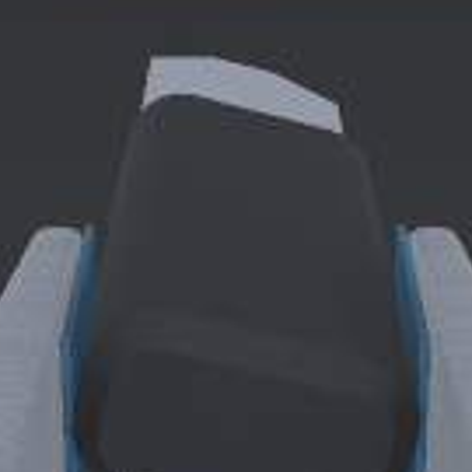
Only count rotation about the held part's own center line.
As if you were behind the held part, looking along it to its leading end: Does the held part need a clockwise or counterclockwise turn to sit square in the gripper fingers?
counterclockwise
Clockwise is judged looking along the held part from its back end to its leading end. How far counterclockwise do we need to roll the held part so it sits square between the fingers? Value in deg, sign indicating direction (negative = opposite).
15
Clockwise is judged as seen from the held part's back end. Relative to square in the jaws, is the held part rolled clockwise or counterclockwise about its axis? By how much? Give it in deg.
clockwise, 15°
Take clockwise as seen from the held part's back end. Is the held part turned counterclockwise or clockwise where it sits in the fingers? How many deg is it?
clockwise, 15°
